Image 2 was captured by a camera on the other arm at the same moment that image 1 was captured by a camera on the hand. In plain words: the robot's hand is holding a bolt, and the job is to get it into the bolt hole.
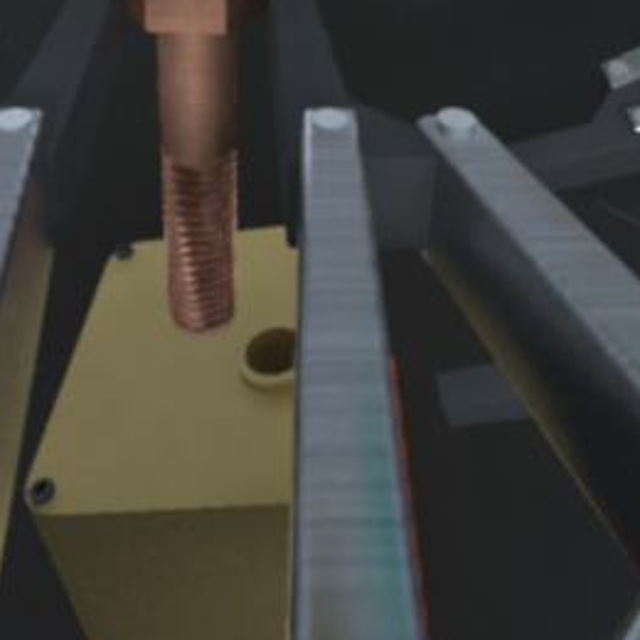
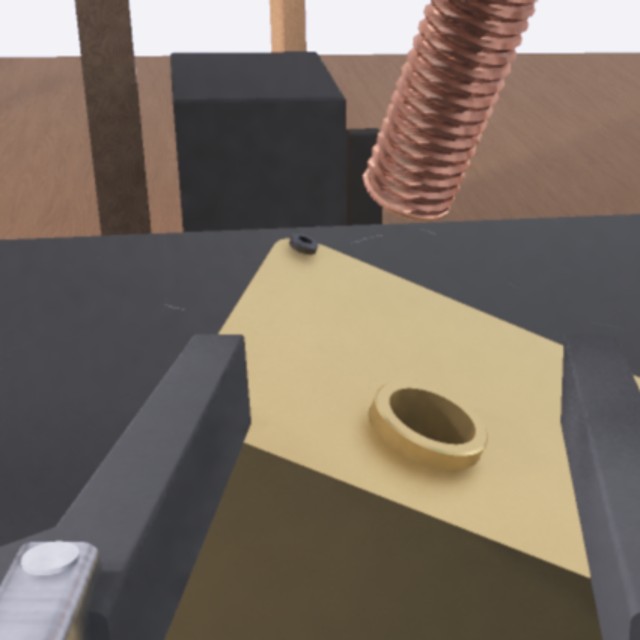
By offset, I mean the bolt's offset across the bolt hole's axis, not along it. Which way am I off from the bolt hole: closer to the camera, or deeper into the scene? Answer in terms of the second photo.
Deeper into the scene.

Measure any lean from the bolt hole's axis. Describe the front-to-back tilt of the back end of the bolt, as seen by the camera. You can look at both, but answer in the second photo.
Leaning toward the camera

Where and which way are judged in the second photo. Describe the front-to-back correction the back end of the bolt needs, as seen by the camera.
Leaning away from the camera

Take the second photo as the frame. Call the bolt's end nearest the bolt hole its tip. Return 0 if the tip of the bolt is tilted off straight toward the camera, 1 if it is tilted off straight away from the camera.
1

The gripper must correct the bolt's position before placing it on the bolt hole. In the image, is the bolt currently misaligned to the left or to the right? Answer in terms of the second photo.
To the left

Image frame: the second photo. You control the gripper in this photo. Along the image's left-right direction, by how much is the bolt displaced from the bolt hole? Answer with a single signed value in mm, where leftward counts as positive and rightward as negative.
+19.7 mm

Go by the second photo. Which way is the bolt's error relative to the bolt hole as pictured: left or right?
Left
